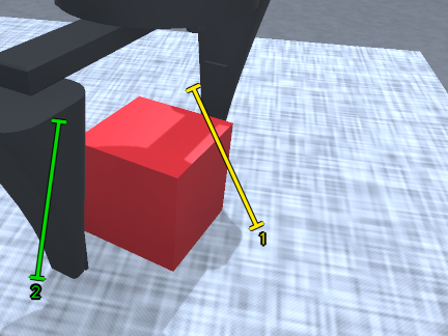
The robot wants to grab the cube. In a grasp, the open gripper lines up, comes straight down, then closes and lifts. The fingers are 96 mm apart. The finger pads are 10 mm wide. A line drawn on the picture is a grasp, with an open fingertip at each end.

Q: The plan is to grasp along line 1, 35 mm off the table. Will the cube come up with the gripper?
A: No.
